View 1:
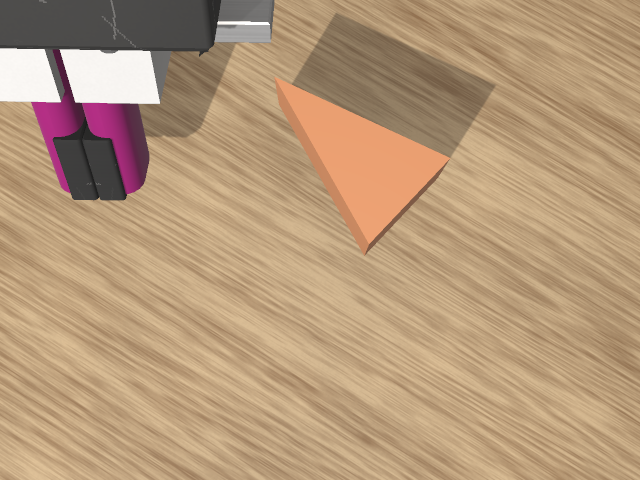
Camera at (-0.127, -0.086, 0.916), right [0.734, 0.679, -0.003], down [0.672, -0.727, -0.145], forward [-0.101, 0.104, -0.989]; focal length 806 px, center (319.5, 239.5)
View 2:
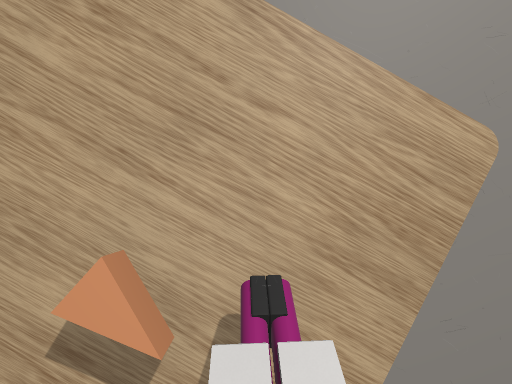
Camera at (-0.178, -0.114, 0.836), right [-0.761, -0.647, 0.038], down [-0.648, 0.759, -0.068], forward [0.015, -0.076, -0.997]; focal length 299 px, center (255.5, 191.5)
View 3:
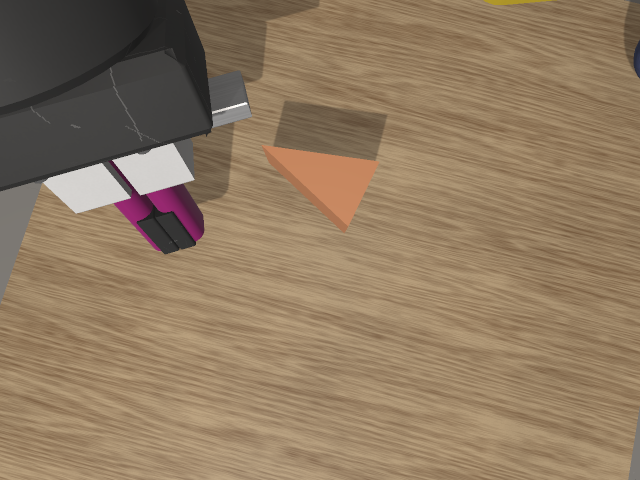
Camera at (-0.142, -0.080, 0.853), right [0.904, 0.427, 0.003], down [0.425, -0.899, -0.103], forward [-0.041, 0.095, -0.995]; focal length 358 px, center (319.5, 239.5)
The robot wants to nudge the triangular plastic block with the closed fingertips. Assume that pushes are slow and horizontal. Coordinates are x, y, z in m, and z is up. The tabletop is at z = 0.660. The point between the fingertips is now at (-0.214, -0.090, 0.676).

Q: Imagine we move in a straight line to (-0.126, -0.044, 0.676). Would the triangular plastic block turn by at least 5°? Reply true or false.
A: true

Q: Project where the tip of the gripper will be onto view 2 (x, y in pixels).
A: (79, 249)

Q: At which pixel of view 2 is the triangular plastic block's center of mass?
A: (116, 301)
